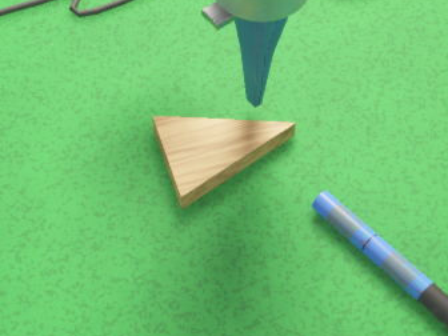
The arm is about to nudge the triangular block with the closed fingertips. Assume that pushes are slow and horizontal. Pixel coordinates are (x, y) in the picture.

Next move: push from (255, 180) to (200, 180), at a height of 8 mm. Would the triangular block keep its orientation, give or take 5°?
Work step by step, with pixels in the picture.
In the picture, it goes mostly left.
The center of mass is at (210, 150).
The push's line passes below the center of mass.
Pushing left, below the center of mass, turns it clockwise.
Answer: No
